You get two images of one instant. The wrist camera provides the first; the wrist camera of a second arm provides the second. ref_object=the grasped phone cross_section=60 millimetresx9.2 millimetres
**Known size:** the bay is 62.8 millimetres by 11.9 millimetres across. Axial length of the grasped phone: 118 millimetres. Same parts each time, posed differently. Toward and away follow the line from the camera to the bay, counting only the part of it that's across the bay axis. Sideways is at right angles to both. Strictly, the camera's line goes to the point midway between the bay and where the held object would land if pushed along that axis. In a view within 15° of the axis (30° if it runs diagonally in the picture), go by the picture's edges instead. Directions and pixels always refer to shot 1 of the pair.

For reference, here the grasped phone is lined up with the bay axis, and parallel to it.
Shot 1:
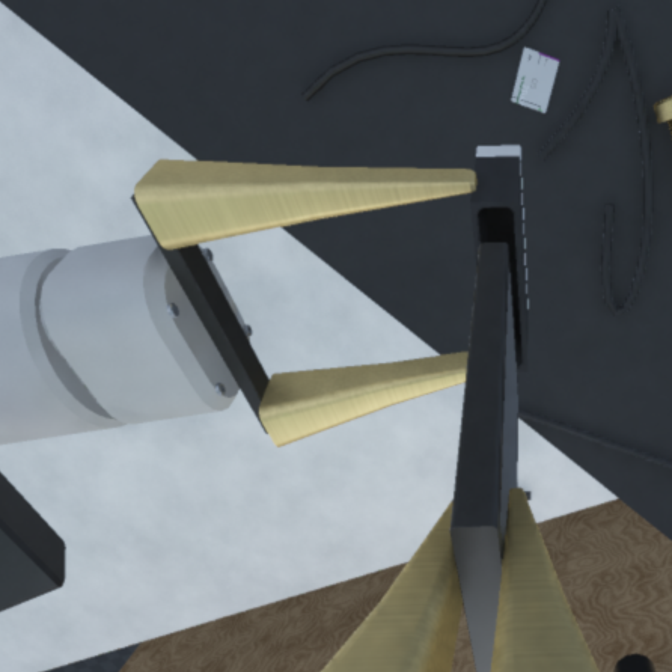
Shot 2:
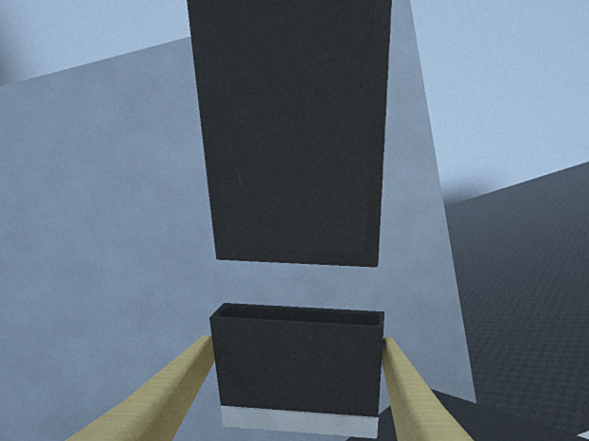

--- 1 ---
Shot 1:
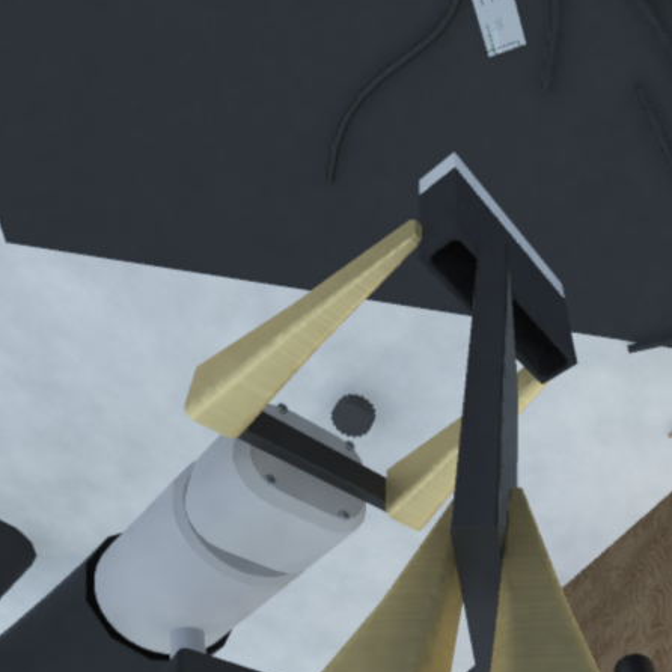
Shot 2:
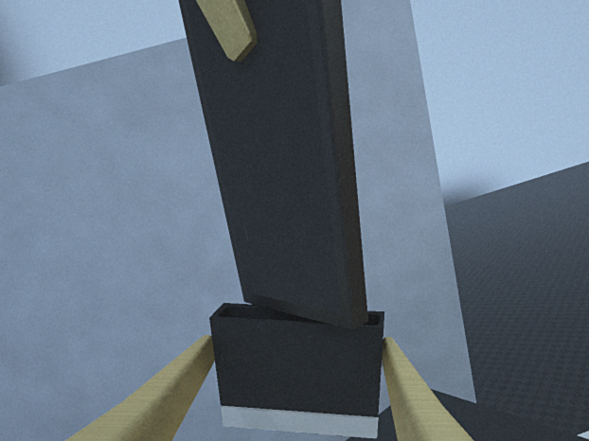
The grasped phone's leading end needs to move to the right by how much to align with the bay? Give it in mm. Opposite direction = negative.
1.9
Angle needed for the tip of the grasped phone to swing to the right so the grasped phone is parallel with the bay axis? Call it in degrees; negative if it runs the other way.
-5
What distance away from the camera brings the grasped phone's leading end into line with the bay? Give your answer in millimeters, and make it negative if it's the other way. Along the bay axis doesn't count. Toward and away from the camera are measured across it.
-2.7
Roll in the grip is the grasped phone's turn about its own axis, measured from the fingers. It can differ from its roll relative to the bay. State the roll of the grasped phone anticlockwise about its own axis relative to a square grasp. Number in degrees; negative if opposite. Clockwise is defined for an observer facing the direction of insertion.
0
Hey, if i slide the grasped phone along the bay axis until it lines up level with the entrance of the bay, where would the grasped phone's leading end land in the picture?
[499, 322]

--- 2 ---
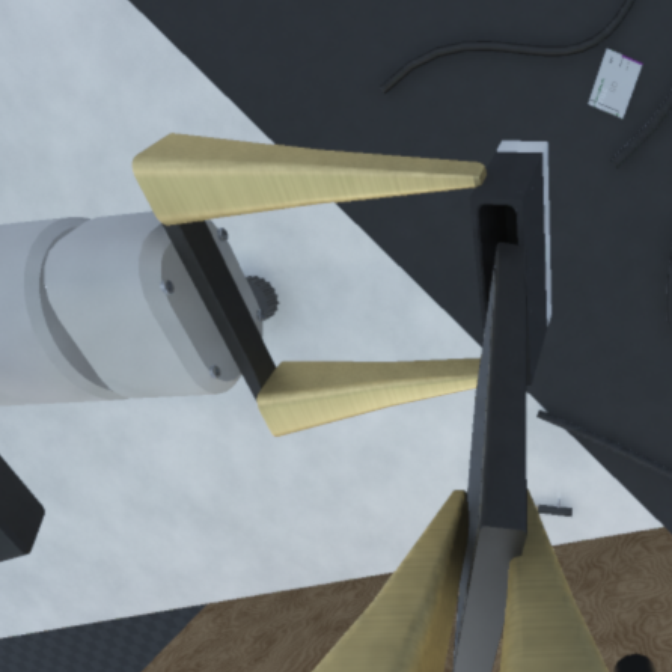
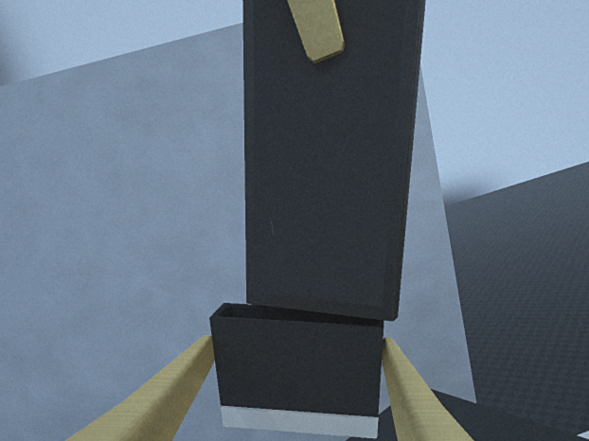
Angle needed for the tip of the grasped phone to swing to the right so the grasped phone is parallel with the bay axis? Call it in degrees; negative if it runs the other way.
9
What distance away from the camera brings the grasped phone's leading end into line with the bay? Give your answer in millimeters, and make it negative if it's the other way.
-8.5
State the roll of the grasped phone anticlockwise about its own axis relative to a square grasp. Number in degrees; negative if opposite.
-12
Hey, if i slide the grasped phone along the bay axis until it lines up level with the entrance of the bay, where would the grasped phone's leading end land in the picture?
[500, 323]
